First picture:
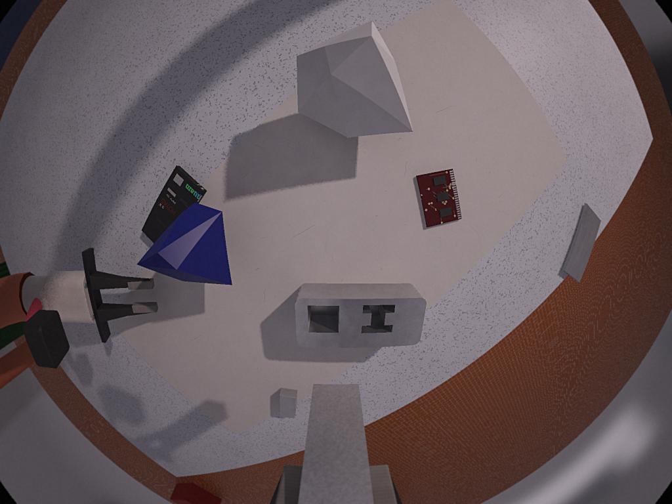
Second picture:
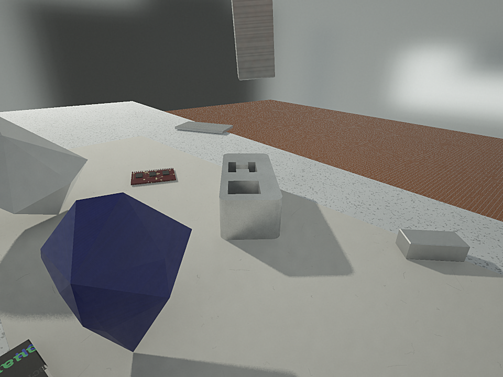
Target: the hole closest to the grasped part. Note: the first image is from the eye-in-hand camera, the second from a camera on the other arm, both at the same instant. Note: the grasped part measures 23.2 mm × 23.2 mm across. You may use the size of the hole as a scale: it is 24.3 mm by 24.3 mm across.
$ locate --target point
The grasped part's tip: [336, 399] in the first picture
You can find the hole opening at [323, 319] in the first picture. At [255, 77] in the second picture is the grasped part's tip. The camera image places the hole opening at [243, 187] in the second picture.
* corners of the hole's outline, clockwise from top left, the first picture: [307, 305], [339, 305], [338, 332], [308, 332]
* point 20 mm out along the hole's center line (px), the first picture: [322, 332]
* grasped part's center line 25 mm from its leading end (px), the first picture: [336, 433]
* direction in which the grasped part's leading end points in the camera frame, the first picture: [0.00, -0.14, 0.99]
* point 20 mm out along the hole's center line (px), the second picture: [244, 162]
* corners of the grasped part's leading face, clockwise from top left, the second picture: [238, 77], [269, 74], [274, 77], [239, 80]
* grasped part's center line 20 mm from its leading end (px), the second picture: [253, 44]
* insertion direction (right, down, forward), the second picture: [-0.02, 0.91, 0.42]
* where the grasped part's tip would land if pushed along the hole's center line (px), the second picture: [253, 182]
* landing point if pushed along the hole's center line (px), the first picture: [334, 328]

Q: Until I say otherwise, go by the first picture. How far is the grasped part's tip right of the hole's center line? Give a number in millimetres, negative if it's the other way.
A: 8

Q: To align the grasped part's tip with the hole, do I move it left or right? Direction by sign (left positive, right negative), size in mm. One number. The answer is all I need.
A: 8

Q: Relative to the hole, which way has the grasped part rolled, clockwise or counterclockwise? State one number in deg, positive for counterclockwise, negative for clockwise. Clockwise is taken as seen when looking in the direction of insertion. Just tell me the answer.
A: 1.0

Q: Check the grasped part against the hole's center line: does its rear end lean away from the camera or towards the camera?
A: towards

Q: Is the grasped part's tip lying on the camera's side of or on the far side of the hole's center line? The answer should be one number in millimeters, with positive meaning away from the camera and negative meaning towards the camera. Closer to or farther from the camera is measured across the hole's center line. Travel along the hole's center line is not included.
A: 8

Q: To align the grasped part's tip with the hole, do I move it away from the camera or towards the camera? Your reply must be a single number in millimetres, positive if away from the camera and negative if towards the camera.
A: -8

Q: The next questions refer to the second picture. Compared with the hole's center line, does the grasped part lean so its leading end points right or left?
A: right

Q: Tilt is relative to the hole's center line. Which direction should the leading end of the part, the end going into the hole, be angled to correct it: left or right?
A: left

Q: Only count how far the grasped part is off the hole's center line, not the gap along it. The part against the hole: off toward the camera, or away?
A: away

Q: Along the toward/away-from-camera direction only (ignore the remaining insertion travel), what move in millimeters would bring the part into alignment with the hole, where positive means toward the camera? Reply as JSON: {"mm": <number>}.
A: {"mm": 9}
